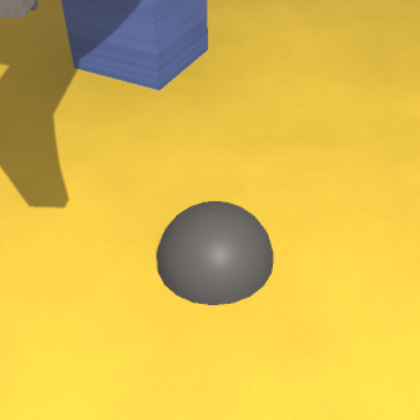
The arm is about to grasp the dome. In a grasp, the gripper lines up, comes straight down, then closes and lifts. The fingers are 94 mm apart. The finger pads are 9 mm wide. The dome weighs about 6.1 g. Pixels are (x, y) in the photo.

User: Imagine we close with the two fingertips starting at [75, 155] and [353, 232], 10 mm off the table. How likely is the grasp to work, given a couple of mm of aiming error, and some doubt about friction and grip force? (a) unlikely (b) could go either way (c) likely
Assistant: a
